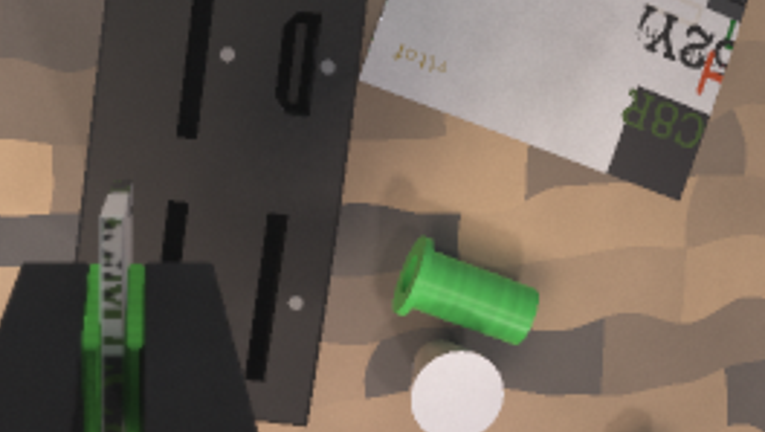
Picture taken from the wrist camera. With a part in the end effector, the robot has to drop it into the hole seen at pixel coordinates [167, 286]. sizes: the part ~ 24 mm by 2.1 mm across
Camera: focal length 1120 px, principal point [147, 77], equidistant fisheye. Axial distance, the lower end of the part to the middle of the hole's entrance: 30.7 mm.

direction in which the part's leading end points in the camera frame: [0.01, -0.01, 1.00]
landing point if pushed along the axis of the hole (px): [146, 236]
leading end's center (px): [123, 282]

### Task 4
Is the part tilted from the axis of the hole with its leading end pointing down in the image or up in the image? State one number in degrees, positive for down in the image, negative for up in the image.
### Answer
1

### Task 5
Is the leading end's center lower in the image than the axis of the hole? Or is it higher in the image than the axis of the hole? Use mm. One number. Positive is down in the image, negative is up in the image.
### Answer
-7.2

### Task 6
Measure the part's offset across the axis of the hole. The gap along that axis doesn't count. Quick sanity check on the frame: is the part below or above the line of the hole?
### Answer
Above
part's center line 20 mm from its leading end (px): [117, 320]
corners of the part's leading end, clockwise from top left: [113, 178], [132, 178], [132, 381], [114, 381]

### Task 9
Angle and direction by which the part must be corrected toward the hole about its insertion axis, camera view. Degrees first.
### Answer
7° clockwise

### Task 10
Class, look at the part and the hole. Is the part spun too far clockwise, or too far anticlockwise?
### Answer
anticlockwise

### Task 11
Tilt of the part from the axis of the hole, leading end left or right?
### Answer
left

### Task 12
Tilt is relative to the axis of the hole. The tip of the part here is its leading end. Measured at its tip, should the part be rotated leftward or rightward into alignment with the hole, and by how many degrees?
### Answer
Rightward, 5°
